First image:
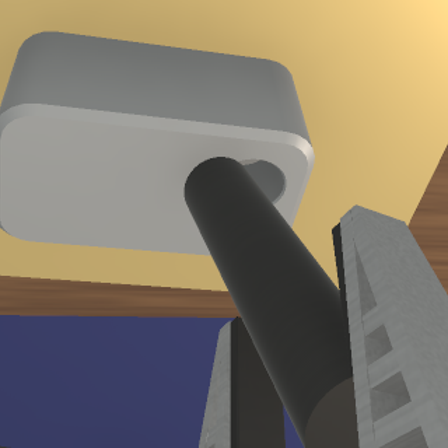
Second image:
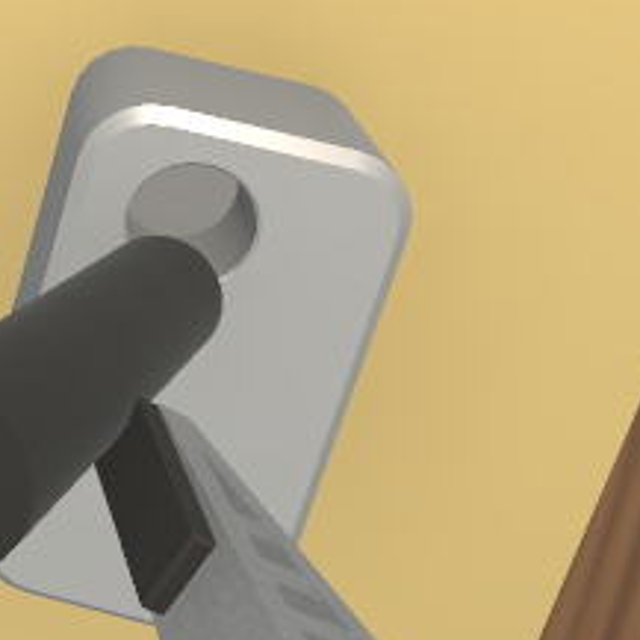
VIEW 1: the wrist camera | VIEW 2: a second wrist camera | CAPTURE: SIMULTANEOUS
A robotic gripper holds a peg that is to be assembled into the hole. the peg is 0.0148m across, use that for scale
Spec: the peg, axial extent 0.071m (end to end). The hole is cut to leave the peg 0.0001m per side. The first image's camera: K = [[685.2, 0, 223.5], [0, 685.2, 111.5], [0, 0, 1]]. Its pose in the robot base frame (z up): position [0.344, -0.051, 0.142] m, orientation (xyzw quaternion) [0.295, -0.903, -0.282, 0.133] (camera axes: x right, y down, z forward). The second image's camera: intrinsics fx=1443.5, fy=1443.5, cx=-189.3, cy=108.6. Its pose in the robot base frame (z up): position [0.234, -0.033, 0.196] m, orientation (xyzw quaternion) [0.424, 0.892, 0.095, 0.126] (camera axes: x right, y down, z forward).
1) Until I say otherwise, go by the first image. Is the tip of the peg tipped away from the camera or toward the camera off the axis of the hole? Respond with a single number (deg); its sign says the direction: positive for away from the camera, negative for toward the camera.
18
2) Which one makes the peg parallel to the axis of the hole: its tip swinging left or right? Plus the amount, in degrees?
right, 12°
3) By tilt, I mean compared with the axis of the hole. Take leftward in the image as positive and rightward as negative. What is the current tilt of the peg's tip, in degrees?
12°
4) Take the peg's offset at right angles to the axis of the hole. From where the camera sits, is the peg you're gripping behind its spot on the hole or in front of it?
In front
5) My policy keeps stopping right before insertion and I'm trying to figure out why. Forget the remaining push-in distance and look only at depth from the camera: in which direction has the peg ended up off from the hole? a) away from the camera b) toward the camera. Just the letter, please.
b
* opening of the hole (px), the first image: (250, 186)
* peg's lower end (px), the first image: (217, 189)
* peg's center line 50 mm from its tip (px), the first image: (299, 321)
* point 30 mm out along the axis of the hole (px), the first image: (267, 294)
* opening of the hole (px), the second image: (191, 226)
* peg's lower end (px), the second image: (158, 297)
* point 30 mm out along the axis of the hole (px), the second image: (224, 333)
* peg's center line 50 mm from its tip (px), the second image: (27, 404)
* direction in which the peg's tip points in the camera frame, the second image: [0.44, -0.07, 0.89]
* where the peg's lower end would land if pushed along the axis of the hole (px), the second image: (155, 283)
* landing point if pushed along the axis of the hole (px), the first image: (216, 176)
